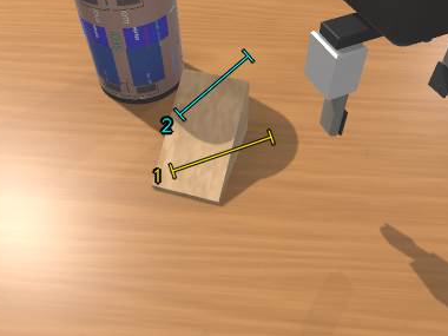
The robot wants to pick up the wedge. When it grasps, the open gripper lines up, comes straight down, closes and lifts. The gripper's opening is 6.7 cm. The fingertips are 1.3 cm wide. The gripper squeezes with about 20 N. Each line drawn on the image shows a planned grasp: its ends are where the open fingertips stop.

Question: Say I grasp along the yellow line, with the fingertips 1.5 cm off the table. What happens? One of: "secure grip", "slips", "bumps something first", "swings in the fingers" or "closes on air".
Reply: slips
